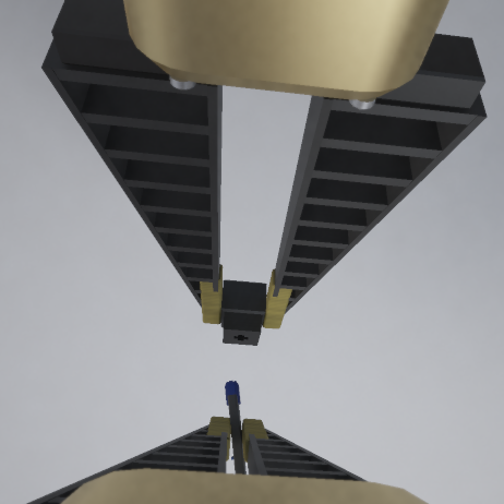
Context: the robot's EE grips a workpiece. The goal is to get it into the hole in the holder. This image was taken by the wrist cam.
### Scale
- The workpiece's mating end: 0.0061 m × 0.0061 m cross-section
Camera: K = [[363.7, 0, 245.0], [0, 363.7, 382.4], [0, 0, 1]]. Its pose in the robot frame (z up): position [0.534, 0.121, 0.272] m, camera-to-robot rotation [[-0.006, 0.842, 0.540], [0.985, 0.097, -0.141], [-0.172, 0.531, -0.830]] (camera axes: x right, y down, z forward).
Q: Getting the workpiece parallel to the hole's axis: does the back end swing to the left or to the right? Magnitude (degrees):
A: left, 9°
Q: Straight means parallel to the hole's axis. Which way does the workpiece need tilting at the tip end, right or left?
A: Right
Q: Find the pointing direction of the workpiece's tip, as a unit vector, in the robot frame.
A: [-0.63, -0.24, -0.73]
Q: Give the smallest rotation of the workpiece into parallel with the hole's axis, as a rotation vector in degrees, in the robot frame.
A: [7, 1, -6]
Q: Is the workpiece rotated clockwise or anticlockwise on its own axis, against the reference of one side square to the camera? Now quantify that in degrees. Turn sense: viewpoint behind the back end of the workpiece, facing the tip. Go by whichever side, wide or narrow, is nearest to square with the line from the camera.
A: Can't tell exactly from this view: somewhere between 18° clockwise and 19° anticlockwise. A closer look or another angle would help.
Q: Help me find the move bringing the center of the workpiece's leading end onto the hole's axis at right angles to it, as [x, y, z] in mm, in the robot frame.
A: [2.4, 2.5, -2.4]
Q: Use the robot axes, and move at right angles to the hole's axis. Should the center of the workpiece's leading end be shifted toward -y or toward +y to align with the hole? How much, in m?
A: +y, 0.0025 m
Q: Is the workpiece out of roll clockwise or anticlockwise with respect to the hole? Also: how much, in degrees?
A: Unclear from this view: probably between 17° clockwise and 20° anticlockwise. I'd look again from closer, or from another side.
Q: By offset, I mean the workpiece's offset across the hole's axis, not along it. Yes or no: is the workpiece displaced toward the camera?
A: Yes
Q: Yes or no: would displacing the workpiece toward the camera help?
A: No
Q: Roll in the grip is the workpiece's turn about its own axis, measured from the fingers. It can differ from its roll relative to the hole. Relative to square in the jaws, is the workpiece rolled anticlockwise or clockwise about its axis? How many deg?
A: Hard to tell from this view: somewhere between 19° clockwise and 18° anticlockwise. A closer look or another angle would help.
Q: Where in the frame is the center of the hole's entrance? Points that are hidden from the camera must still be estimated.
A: [241, 337]
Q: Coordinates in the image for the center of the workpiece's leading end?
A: [231, 381]
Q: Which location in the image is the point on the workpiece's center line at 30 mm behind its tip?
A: [238, 450]
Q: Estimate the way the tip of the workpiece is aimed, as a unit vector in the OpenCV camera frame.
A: [-0.11, -0.95, 0.30]
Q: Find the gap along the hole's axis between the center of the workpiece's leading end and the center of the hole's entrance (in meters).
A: 0.0223 m
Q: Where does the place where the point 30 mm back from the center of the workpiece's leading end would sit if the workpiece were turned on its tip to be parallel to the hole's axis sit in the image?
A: [226, 451]
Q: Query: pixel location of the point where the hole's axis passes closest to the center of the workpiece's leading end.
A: [238, 384]
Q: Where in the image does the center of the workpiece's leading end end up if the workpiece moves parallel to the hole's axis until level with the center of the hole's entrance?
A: [234, 334]
